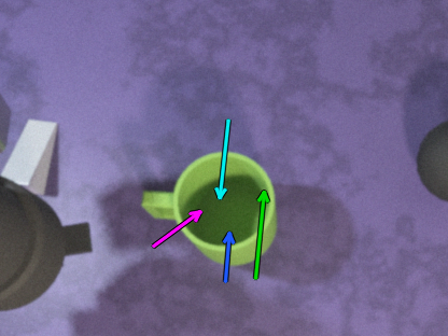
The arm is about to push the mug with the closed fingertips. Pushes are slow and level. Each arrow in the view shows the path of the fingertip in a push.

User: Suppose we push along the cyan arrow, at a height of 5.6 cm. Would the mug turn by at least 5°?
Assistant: No.
